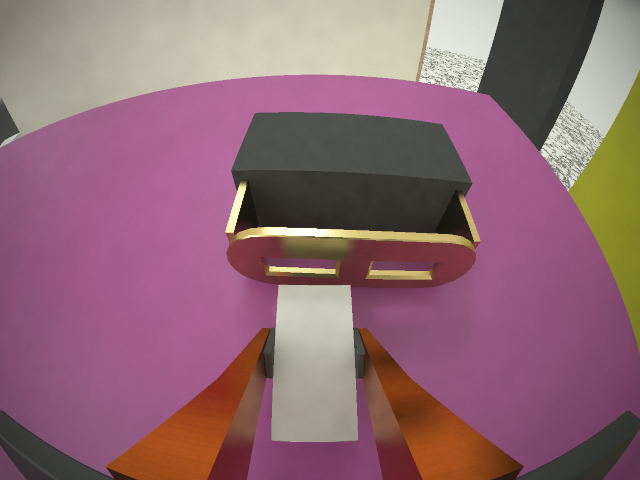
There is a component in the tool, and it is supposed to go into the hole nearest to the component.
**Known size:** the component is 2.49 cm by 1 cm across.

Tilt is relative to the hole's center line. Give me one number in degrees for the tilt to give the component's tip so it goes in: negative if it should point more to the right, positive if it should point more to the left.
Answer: -2°
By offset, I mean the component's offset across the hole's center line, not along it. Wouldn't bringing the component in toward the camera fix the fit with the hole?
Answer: Yes
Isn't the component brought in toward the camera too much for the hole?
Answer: No
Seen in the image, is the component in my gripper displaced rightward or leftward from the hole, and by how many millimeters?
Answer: Rightward, 5.4 mm
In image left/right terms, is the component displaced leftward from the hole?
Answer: No
